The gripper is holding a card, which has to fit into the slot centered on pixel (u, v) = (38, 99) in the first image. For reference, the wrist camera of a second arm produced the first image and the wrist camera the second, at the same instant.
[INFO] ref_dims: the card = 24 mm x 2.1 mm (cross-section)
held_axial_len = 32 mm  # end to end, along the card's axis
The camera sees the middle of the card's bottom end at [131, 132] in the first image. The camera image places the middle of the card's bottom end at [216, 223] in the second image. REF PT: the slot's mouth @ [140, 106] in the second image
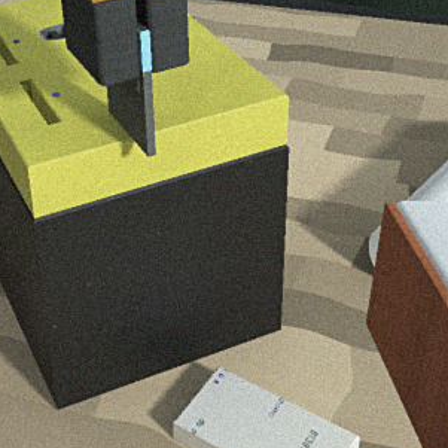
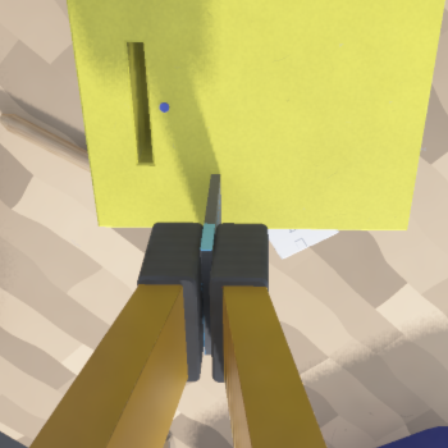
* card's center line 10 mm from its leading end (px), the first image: [128, 96]
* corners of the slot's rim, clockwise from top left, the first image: [18, 80], [29, 77], [60, 121], [48, 124]
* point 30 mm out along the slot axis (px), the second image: [114, 172]
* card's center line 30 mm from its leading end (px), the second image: [208, 299]
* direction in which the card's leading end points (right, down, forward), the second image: [0.02, -0.56, 0.83]
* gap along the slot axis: 0 mm
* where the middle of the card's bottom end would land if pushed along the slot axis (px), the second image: [217, 222]
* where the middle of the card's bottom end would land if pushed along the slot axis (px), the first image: [131, 134]
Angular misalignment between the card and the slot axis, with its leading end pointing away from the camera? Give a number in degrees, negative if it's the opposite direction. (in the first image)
-2
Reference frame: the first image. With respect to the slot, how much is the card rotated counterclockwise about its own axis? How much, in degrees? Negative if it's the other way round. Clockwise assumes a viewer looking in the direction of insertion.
0
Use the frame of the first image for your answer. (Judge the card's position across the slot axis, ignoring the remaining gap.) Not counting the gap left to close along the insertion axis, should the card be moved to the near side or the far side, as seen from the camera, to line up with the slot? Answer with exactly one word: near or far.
far
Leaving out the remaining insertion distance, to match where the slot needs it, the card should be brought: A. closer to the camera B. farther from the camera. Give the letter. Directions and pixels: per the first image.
B
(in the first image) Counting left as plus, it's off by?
-23 mm
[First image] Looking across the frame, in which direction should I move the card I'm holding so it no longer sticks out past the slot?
To the left.
